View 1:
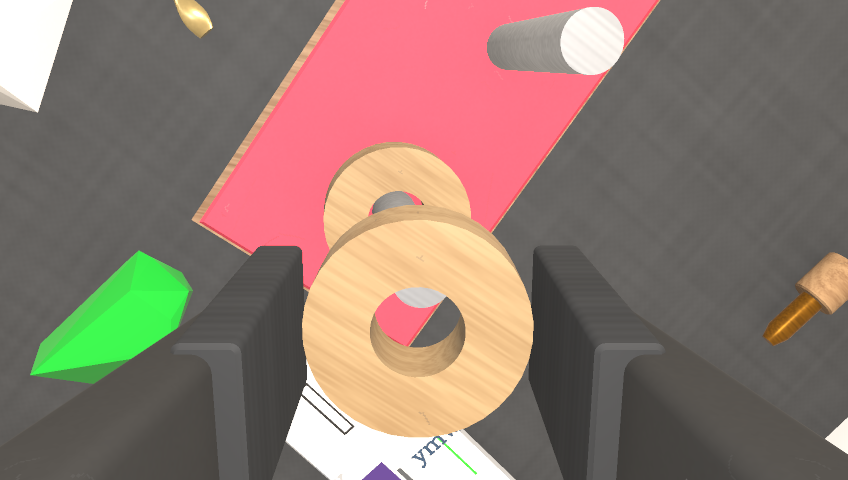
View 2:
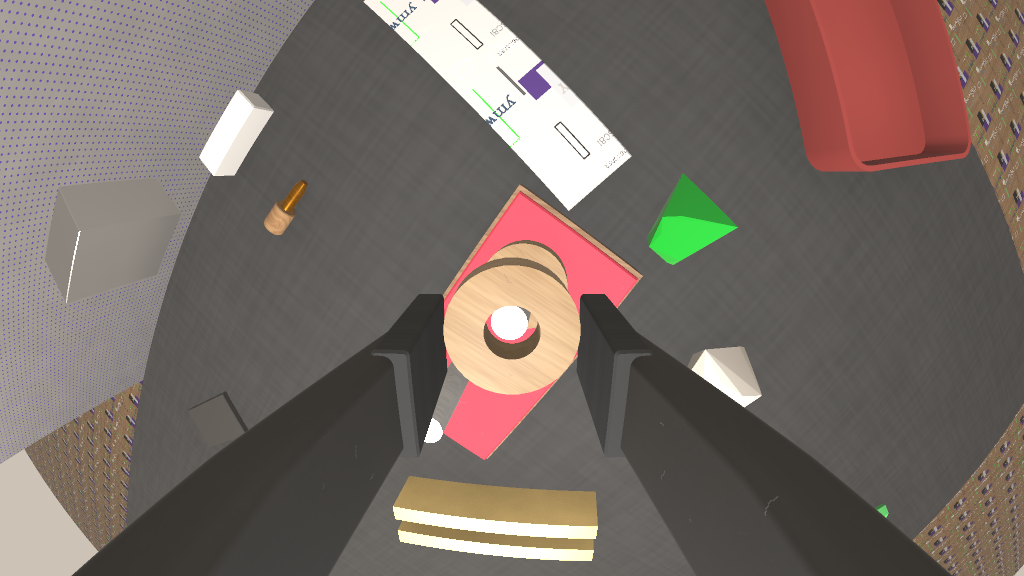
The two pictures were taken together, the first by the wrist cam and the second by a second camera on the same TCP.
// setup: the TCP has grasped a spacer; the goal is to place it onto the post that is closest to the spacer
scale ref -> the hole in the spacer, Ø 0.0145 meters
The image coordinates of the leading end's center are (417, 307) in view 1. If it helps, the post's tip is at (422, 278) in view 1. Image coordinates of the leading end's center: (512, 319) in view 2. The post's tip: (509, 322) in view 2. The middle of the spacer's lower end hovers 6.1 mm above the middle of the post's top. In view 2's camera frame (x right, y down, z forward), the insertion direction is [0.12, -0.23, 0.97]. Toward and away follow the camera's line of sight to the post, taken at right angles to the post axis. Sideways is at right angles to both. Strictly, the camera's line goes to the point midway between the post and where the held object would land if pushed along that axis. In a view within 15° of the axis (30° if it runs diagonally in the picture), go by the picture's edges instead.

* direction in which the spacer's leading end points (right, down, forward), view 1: [0.00, -0.24, 0.97]
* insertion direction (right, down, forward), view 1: [-0.12, -0.24, 0.96]
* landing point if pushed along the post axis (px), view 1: (413, 295)
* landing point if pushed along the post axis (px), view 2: (514, 312)
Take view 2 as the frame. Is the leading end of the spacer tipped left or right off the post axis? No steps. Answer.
left
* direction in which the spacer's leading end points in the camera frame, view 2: [0.00, -0.24, 0.97]
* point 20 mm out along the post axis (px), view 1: (439, 318)
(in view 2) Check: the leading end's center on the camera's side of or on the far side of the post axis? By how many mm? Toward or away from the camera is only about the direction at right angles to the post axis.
3.4 mm to the camera's side
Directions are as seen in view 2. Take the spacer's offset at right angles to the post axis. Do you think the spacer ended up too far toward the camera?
Yes
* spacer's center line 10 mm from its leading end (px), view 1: (417, 328)
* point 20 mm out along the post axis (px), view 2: (499, 347)
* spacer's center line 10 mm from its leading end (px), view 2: (512, 331)
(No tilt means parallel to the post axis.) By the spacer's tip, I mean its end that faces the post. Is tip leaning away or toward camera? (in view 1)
away
